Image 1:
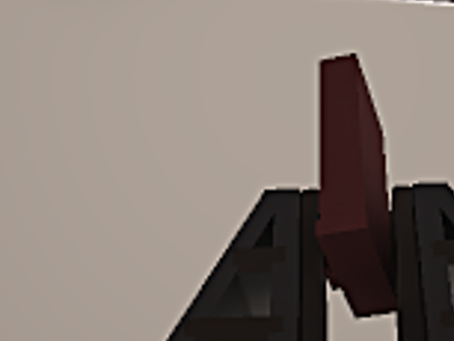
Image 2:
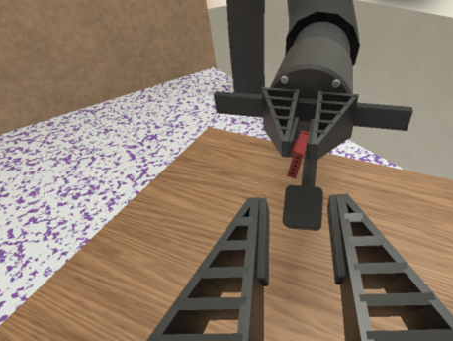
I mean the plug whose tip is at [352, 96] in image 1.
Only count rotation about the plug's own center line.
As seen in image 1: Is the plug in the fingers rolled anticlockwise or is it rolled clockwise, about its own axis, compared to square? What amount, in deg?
anticlockwise, 12.4°
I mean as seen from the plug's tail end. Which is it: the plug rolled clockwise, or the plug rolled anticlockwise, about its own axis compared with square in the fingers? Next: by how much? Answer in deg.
anticlockwise, 12.4°
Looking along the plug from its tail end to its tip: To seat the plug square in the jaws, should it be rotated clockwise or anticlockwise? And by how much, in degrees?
clockwise, 12.4°
